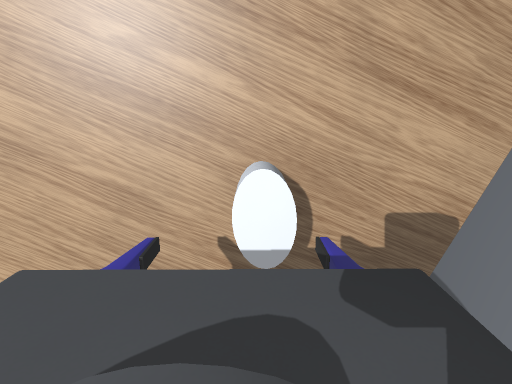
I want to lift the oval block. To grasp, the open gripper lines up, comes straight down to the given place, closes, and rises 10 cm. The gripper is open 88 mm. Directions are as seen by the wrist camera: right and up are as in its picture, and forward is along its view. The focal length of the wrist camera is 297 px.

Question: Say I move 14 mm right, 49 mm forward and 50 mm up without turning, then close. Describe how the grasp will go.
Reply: It slips out as the fingers close.

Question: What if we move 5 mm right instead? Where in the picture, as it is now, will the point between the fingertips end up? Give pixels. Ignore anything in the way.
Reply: (247, 243)

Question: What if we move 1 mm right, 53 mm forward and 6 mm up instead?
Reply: (243, 223)
